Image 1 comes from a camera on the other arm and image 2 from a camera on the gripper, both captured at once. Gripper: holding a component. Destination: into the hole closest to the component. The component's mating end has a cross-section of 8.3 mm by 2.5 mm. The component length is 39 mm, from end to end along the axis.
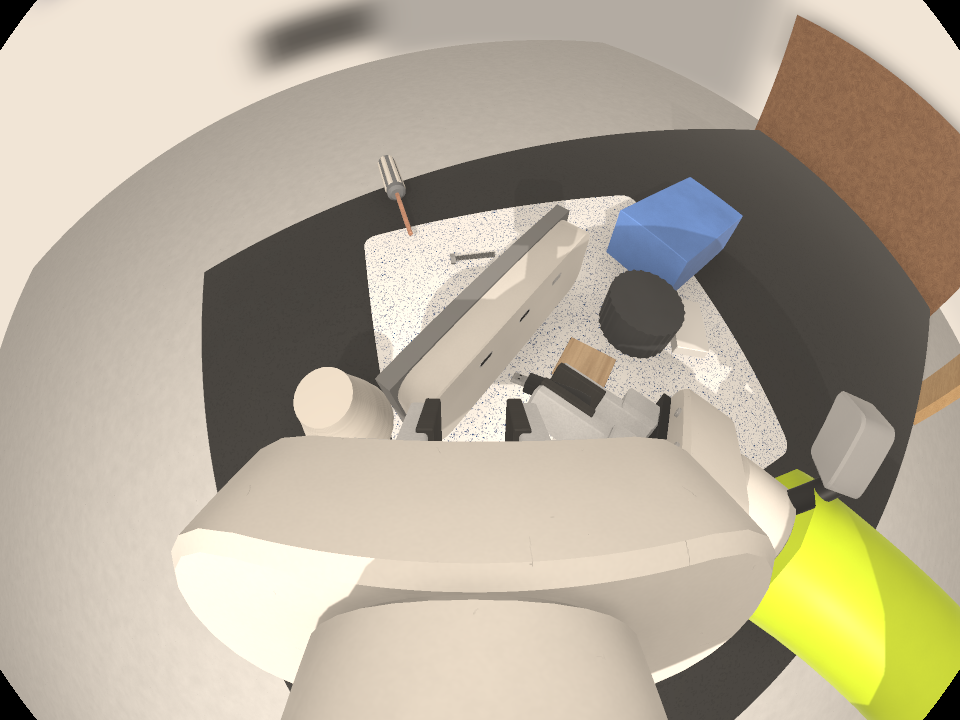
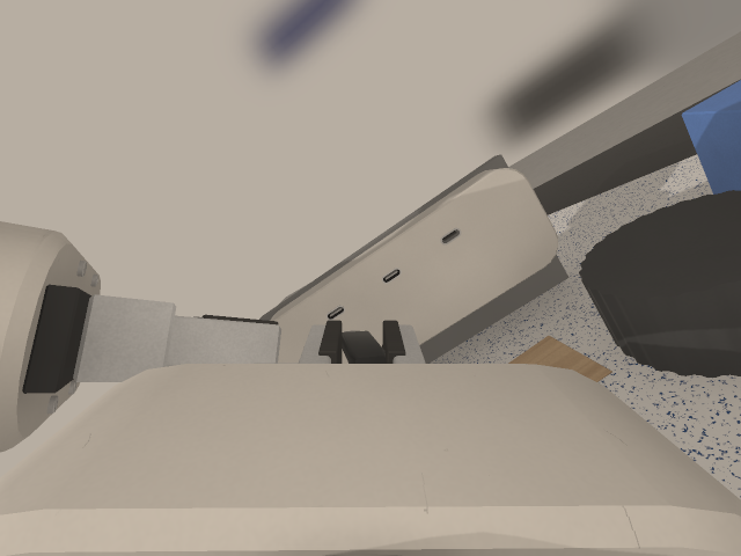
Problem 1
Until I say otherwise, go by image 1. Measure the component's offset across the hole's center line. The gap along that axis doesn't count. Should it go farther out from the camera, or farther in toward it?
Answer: Farther in toward the camera, 9.4 mm.

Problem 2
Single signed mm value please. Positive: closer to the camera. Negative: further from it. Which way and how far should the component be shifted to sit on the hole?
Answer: 9.4

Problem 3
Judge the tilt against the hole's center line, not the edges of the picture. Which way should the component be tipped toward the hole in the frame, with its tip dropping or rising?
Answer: rising

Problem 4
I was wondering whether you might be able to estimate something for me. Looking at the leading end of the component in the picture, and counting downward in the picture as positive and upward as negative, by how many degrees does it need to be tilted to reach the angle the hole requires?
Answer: -13°

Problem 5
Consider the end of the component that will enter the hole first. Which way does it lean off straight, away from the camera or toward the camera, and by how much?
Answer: Toward the camera, 5°

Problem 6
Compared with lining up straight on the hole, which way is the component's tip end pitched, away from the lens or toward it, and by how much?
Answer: Toward the lens, 5°

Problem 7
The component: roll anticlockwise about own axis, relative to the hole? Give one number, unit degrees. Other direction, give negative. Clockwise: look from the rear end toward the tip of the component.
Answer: -35

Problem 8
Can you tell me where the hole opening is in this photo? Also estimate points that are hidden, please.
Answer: x=486, y=359

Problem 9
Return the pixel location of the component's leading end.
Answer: x=512, y=376

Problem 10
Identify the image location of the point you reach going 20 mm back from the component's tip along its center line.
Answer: x=551, y=391

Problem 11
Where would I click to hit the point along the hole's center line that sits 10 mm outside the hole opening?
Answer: x=503, y=371

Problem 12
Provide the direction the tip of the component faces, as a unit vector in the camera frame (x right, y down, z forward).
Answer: [-0.91, -0.34, 0.22]

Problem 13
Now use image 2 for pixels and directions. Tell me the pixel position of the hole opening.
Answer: x=335, y=313

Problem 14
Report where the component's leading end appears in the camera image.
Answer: x=351, y=333

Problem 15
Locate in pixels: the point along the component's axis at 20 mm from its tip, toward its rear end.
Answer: x=360, y=346

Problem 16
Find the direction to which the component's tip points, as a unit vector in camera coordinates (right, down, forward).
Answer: [-0.21, -0.11, 0.97]

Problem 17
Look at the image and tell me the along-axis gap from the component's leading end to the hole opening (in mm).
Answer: 13.3

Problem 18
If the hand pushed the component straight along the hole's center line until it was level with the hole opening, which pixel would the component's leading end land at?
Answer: x=352, y=322

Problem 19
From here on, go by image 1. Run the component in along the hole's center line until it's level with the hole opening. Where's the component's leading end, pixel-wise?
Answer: x=491, y=362
